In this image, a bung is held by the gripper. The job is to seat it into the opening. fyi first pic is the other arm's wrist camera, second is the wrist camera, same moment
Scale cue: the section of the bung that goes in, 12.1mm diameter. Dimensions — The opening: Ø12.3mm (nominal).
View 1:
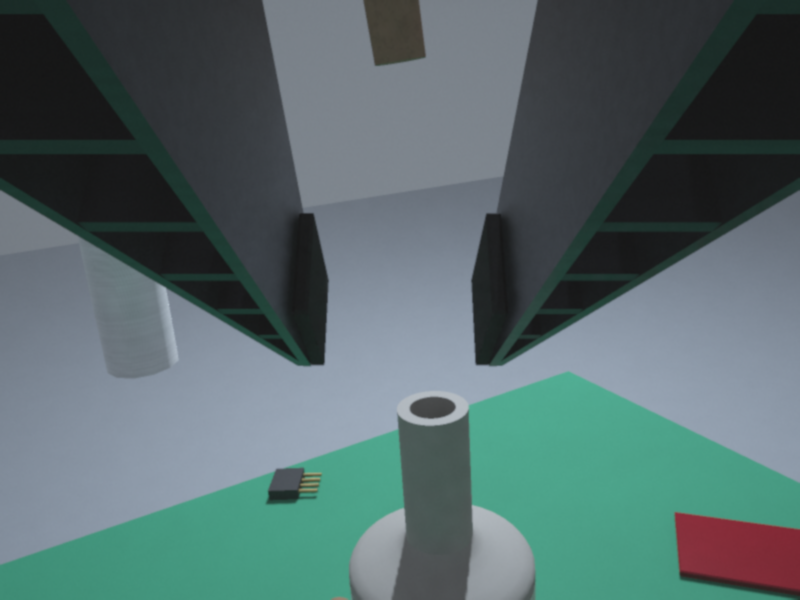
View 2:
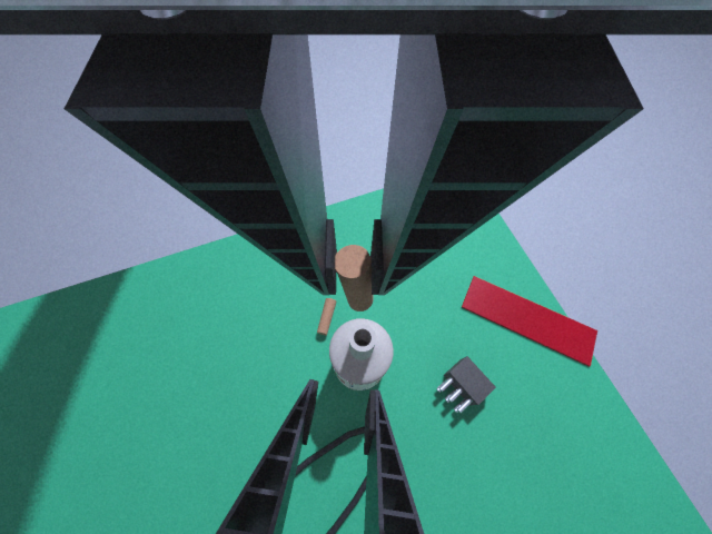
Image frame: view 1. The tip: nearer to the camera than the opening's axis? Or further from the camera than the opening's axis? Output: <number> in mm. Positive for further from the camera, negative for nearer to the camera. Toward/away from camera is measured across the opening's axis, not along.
-1.2
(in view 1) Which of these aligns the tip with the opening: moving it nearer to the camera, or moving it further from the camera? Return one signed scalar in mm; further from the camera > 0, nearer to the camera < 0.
1.2
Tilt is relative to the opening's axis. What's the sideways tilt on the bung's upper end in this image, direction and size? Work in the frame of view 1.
Left, 5.4°
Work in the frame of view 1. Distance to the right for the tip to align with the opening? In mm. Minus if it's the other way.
2.9
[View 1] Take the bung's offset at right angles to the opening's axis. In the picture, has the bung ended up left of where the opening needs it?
Yes
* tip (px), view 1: [400, 61]
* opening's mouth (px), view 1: [432, 407]
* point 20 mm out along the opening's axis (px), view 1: [428, 336]
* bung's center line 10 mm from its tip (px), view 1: [393, 12]
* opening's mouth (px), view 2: [362, 337]
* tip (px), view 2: [360, 299]
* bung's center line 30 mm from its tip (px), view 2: [354, 271]
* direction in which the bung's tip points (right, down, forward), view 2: [0.09, 0.45, 0.89]
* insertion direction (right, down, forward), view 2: [0.00, 0.42, 0.91]
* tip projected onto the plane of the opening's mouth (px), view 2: [358, 338]
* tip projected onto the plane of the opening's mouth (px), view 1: [421, 410]
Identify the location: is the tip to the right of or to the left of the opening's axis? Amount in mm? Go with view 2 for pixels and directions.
left, 3.1 mm
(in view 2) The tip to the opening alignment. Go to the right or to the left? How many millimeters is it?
right, 3.1 mm
